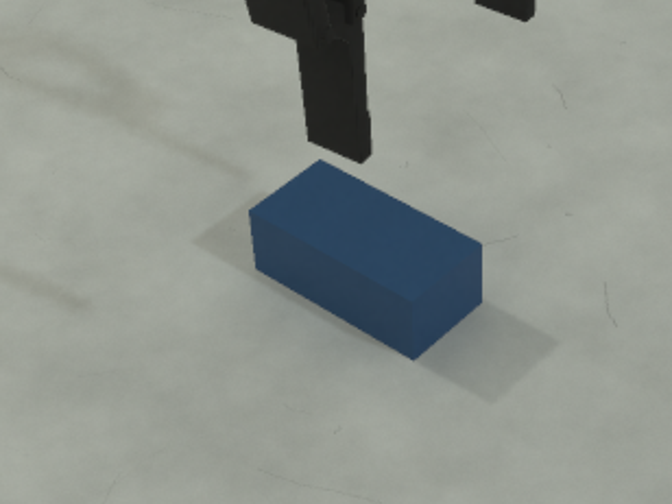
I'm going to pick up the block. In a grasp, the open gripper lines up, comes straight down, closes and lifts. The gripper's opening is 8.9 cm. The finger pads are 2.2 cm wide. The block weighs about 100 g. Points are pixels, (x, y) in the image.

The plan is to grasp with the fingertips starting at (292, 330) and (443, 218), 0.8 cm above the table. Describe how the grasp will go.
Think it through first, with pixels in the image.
Way in: clear.
The fingers overlap it by 2.3 cm from their tips.
Width at the pads: 4.2 cm
Once gripped, the pads press on it head-on.
Weight: about 100 g
Center of mass: (365, 256), 0.2 cm horizontally from the middle of where it's gripped
The pads can hold that.
Answer: It's held firmly, and lifts cleanly.
